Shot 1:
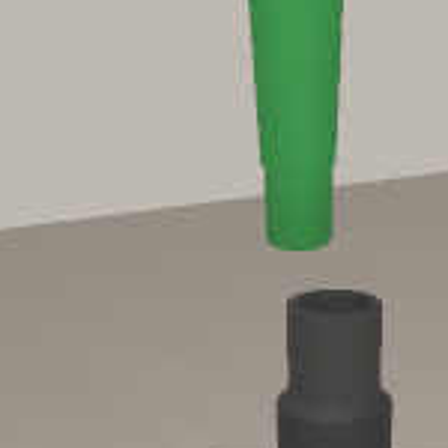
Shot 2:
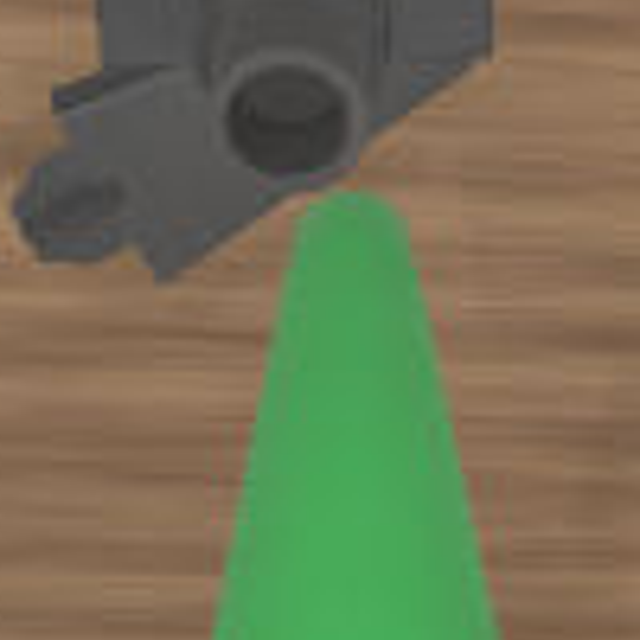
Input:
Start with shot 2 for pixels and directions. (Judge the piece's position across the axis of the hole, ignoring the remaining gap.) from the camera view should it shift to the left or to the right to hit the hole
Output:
to the left

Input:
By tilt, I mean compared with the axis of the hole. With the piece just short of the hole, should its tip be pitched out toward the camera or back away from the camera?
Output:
Out toward the camera

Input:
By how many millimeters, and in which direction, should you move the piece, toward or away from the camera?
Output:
6.7 mm toward the camera

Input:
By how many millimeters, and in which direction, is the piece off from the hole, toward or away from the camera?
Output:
6.7 mm away from the camera
